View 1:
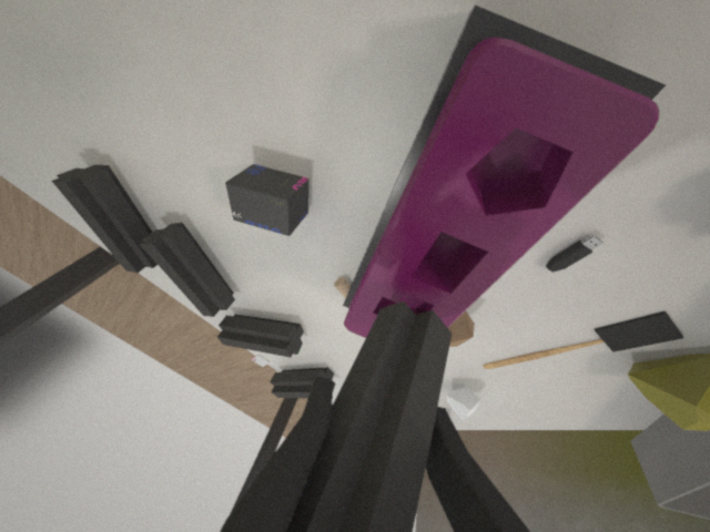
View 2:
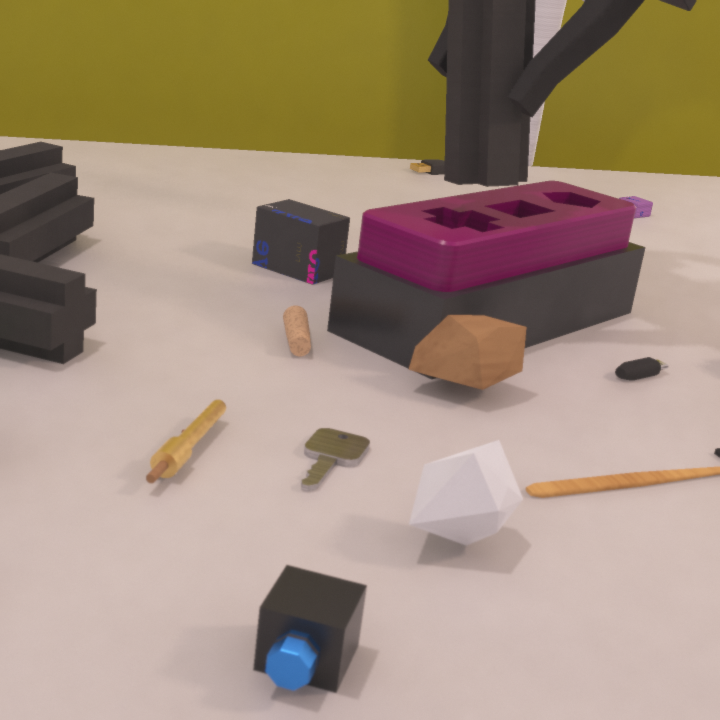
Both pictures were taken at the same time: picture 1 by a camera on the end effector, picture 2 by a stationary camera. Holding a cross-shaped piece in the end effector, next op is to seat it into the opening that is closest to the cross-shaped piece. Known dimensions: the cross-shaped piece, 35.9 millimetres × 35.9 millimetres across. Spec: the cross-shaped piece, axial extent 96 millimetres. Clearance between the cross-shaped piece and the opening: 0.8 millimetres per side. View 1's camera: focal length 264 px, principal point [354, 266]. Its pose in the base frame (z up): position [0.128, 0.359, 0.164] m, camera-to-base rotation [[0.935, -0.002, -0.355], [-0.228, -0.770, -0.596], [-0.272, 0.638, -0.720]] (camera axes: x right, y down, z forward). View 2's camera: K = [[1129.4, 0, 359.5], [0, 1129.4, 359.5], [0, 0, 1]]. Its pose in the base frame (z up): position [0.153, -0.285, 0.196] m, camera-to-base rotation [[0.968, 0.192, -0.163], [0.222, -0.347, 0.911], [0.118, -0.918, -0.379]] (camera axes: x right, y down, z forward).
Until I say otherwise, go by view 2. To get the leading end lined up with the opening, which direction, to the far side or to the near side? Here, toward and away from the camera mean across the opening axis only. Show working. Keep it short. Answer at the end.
View 2: leading end at [485, 181], opening at [462, 219]
View 1: leading end at [412, 329], opening at [406, 317]
Let g be the gap along the axis, d the offset away from view 2's camera, and s the offset to the right in view 2
s ≈ 8.0 mm
In view 2 it looks 19.3 mm out along the axis: 0.97 g + 0.25 d = 19.3
In view 1 it looks 5.5 mm out along the axis: 0.78 g - 0.6 d - 0.19 s = 5.5
Solving: g = 17.2 mm, d = 10.6 mm
Final answer: near side
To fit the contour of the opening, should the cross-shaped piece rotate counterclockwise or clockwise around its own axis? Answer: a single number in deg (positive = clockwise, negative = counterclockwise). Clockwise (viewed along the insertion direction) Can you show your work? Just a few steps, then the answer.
Across its leading end, its midline runs from [451, 182] to [519, 179]
Matched to the opening, that would run from [462, 184] to [508, 177]
So it's rolled about 27° clockwise
Final answer: -27
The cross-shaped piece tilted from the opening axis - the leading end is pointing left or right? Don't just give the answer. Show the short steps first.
Leading end at [485, 181]
50 mm back along its center line: [489, 72]
If it were straight, that would be at [503, 74]
The difference has a component of 13.9 px left
At about 2.18 px/mm, that's 13.9 / 2.18 = 6.4 mm
Its rear end leans asin(6.4 / 50) = 7° that way, so its leading end points right
Final answer: right
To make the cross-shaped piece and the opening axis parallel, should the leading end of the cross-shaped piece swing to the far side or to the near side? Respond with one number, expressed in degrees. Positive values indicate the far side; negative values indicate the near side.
5
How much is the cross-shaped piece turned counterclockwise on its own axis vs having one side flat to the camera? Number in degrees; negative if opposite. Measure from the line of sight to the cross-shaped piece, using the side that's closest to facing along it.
26
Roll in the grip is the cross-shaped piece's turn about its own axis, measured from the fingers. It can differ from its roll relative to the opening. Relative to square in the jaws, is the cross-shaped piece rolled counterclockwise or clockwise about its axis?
clockwise
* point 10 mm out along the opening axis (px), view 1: [403, 330]
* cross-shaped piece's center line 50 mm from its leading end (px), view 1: [379, 426]
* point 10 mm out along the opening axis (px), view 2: [465, 198]
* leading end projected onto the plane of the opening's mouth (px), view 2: [480, 216]
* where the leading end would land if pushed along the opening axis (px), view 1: [416, 304]
